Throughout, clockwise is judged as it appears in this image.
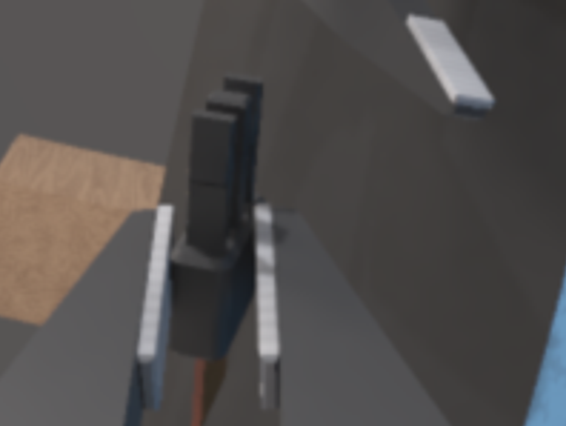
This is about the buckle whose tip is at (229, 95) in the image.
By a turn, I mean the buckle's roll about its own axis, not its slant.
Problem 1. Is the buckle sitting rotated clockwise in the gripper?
Yes
